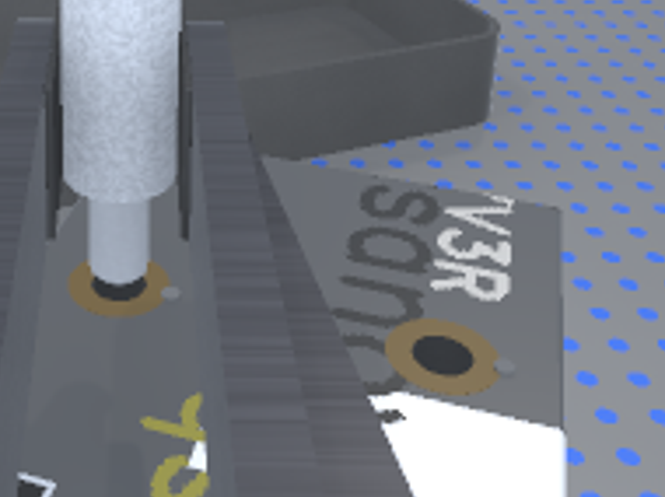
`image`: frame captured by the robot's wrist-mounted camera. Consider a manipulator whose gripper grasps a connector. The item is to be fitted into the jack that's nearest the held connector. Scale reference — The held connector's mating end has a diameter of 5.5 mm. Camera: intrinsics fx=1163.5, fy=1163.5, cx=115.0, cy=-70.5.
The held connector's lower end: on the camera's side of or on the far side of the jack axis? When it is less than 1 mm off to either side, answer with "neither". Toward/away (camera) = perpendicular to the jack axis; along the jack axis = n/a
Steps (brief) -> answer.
Tip at [118, 272], jack at [119, 284]
Gap along the axis ≈ 8.8 mm
Pushed straight in, it lands at [118, 348]
Its miss has a component of 64.1 px towards the camera
Scale that way ≈ 6.32 px/mm
Offset = 64.1 / 6.32 = 10.1 mm
So: camera's side
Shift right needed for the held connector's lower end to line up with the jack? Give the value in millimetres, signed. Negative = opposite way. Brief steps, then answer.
Tip at [118, 272], jack at [119, 284]
Gap along the axis ≈ 8.8 mm
Pushed straight in, it lands at [118, 348]
Its miss has a component of 0.2 px left
Scale that way ≈ 9.82 px/mm
Offset = 0.2 / 9.82 = 0.0 mm
So: 0.0
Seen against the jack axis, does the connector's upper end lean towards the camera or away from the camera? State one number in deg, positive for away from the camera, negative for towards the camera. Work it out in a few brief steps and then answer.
Tip at [118, 272]
20 mm back along its center line: [119, 83]
If it were straight, that would be at [119, 83]
The difference has a component of 0.1 px away from the camera
At about 5.09 px/mm, that's 0.1 / 5.09 = 0.0 mm
Its upper end leans asin(0.0 / 20) = 0° that way
So: 0
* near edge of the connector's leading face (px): [118, 284]
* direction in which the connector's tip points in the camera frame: [0.00, 0.94, 0.33]
